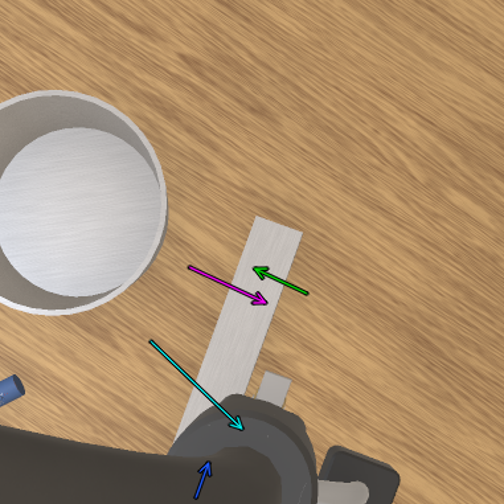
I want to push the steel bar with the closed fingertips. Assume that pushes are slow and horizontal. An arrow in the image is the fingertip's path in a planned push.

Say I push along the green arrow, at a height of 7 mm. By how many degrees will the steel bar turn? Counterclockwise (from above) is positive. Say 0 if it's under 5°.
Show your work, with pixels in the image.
The push goes from [306, 293] to [255, 268].
In the image, it goes mostly left.
The center of mass is at [236, 343].
The push's line passes above the center of mass.
Pushing left, above the center of mass, turns it counterclockwise.
Answer: 18
